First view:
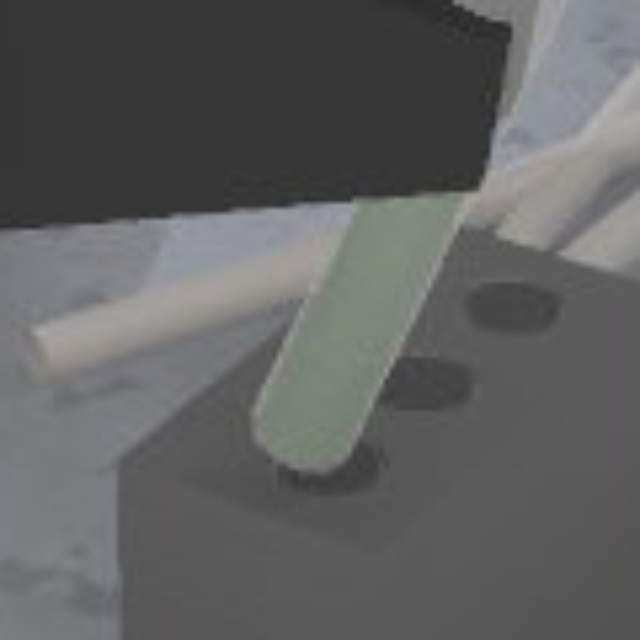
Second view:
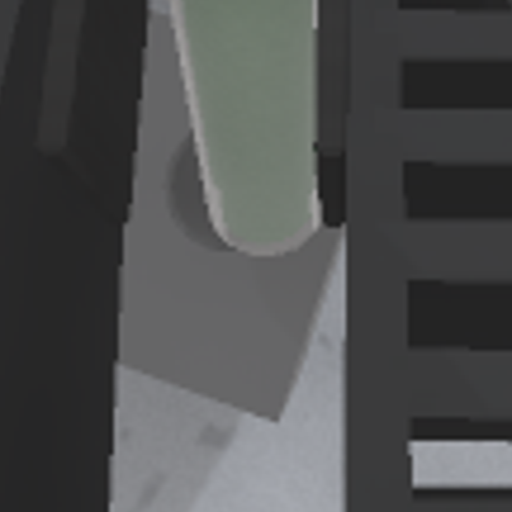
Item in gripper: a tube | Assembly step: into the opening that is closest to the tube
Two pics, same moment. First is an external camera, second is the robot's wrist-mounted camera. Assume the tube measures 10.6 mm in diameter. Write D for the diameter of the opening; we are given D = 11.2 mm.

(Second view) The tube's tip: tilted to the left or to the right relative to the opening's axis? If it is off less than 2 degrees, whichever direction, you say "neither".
neither

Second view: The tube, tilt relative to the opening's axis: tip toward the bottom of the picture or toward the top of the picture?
down

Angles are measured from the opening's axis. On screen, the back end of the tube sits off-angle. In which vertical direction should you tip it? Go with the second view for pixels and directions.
Down

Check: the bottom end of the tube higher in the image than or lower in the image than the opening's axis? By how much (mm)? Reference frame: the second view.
lower, 2.1 mm

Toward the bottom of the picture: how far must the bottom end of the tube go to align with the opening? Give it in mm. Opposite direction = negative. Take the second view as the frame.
-2.1

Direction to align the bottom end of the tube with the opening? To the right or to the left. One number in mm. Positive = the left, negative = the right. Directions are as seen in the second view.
4.0

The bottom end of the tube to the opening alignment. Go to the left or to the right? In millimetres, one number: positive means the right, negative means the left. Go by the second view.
-4.0

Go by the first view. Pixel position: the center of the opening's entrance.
(327, 461)

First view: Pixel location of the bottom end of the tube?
(297, 440)

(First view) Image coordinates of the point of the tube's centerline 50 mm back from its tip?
(479, 56)

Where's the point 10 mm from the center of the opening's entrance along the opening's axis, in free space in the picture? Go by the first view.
(327, 376)

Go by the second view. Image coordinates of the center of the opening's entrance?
(229, 184)

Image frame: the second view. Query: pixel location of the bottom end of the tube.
(267, 204)

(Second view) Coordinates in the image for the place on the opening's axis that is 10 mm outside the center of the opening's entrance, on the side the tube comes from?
(217, 175)

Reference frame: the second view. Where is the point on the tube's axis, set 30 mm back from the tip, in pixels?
(249, 17)

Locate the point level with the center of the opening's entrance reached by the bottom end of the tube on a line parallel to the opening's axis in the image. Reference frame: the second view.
(270, 207)

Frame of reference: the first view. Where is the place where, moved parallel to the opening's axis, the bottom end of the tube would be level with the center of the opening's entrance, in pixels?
(297, 479)
